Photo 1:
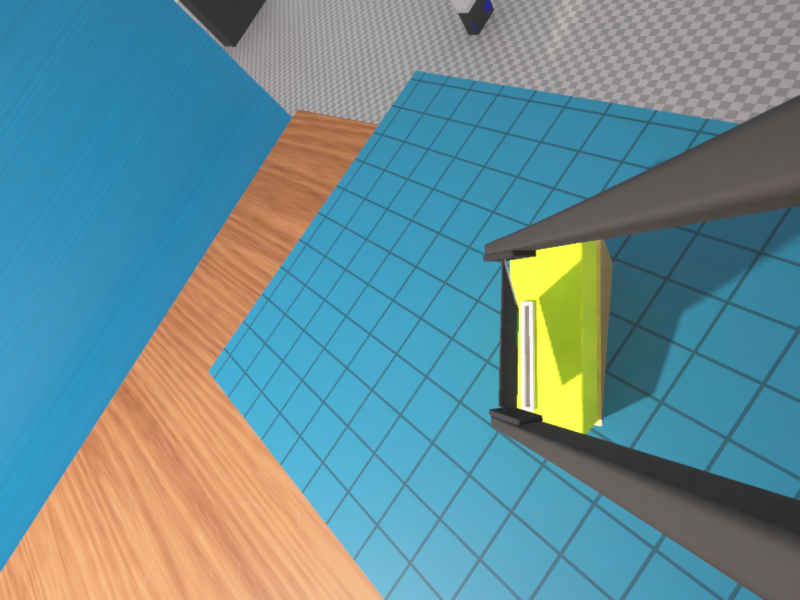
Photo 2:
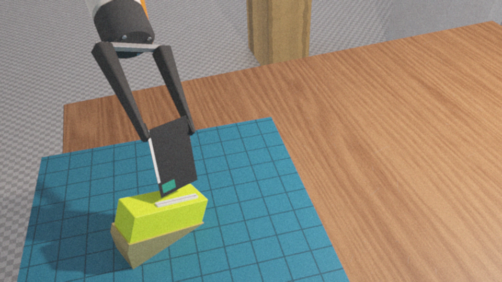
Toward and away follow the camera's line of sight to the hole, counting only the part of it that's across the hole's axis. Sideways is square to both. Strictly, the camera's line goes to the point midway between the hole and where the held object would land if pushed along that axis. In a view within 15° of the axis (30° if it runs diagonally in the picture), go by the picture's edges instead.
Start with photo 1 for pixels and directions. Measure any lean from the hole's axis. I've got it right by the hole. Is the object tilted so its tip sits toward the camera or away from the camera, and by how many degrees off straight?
Tip away from the camera, 20°

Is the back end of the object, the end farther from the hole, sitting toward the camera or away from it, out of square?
Toward the camera

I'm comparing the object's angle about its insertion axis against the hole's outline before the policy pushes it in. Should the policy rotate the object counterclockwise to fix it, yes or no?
No.

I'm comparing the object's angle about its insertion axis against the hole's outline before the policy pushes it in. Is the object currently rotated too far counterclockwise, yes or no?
Yes.

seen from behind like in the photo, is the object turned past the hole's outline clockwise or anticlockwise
anticlockwise

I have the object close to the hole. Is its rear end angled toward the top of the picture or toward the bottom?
Top

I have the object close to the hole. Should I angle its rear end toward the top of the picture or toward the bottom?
Bottom

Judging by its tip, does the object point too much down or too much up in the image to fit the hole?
down
